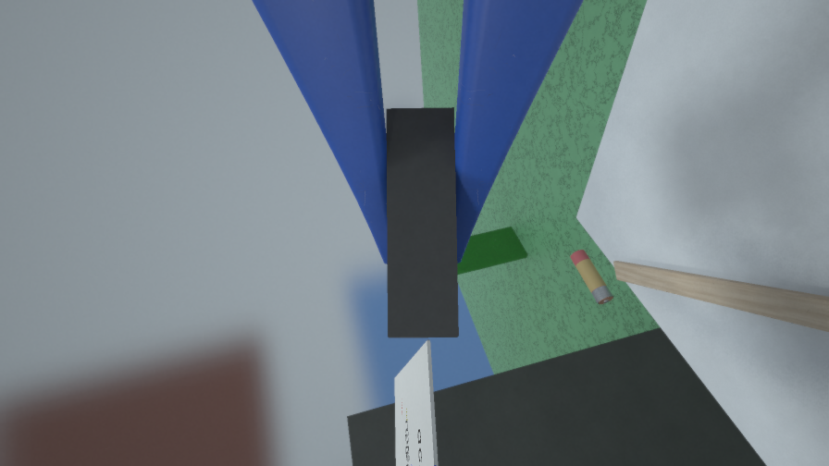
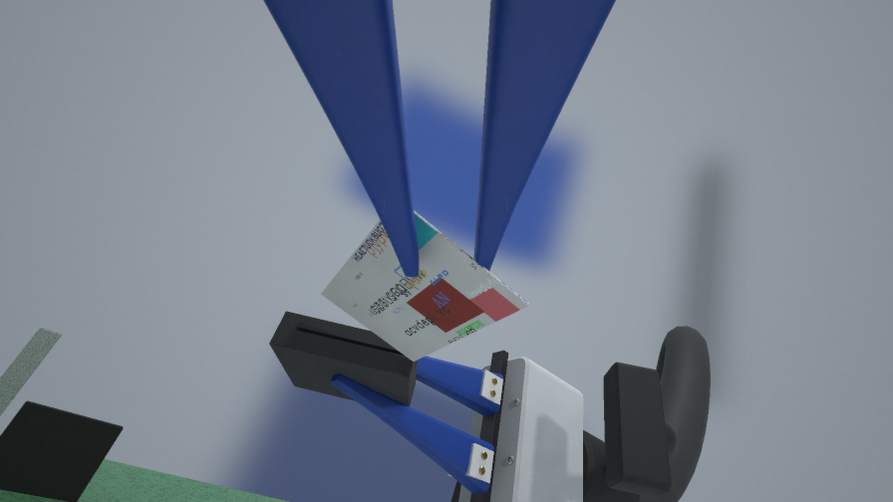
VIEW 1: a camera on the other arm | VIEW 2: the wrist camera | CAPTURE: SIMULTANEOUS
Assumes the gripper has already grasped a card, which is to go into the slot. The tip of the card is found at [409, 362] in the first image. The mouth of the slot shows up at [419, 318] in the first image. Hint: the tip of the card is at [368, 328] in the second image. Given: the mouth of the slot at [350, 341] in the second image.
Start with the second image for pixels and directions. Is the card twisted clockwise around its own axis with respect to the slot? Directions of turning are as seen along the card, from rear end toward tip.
yes
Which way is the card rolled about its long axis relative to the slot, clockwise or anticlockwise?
clockwise
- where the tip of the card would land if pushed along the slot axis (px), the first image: [408, 322]
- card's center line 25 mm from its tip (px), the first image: [412, 454]
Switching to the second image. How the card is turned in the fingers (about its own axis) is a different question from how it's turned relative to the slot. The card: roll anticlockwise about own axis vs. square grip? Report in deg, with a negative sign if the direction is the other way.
-29
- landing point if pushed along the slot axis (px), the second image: [369, 339]
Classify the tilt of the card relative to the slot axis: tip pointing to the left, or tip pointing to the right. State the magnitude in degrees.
left, 21°
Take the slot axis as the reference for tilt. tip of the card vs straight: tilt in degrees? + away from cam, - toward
+15°
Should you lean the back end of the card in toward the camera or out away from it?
away
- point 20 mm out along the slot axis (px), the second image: [346, 322]
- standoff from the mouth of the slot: 0.0121 m
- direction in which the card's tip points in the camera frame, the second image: [-0.50, 0.42, 0.75]
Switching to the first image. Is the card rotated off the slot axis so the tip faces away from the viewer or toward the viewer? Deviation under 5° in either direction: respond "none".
away
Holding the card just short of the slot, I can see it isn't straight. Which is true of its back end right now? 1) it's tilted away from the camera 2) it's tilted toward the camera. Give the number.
2
